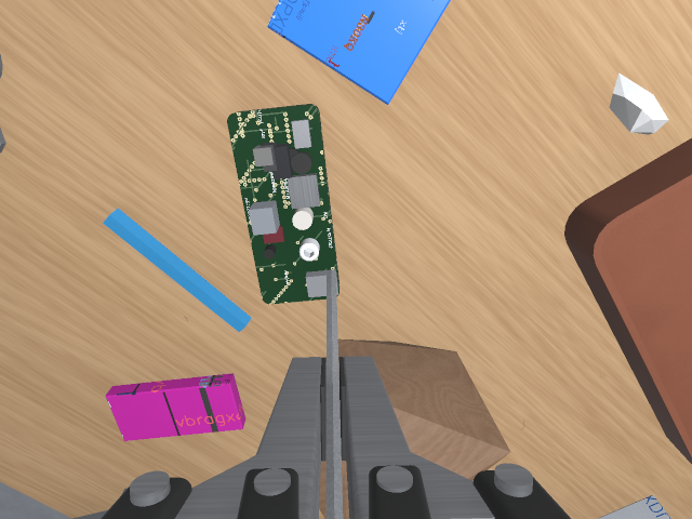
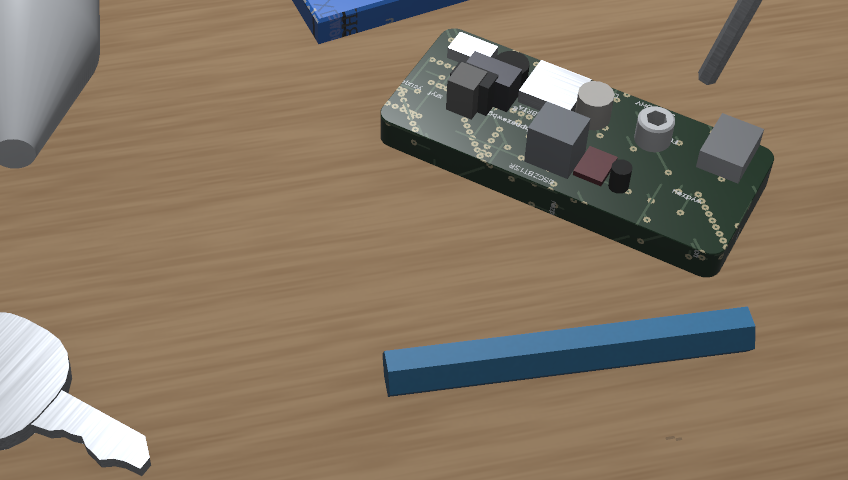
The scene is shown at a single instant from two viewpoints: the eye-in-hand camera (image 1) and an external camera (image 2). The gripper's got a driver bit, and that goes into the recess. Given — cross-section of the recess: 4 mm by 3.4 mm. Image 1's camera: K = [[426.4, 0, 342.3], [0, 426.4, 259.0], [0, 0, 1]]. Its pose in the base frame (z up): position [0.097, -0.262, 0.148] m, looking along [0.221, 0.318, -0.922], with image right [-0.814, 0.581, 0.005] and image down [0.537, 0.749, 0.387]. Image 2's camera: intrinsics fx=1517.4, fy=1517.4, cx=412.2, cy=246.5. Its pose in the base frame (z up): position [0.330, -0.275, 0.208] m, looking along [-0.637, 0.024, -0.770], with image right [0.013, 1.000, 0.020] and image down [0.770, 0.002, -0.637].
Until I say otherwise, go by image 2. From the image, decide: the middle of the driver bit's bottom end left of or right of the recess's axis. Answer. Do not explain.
Right
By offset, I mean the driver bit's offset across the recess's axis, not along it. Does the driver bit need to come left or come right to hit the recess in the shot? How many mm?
Left, 7.1 mm
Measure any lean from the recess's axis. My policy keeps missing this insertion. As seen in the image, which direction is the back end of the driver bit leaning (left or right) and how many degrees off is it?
Right, 11 degrees
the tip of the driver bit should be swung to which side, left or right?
right
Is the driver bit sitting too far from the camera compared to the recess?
Yes
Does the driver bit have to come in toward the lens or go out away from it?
in
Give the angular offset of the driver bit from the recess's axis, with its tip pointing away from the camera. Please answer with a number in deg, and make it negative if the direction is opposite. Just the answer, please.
+3
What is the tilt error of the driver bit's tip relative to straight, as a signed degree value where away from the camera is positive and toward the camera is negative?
+3°
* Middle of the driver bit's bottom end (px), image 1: (331, 273)
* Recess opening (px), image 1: (308, 252)
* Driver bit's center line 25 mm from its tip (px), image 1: (332, 325)
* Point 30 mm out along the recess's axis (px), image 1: (301, 292)
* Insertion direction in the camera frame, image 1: [-0.01, -0.39, 0.92]
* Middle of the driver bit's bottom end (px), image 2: (706, 78)
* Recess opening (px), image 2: (656, 118)
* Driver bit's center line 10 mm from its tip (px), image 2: (726, 41)
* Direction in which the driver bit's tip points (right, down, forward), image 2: [-0.20, 0.55, 0.81]
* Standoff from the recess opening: 6.6 mm
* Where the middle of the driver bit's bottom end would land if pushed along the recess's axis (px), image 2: (700, 104)
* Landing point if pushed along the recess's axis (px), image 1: (331, 265)
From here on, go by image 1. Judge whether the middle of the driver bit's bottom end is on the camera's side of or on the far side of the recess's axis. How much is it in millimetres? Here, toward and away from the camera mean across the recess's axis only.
3.8 mm to the far side
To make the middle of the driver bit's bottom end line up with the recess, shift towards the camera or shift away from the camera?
Towards
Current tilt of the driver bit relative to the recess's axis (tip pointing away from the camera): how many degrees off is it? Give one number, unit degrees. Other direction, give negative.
-11
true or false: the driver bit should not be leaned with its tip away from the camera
false
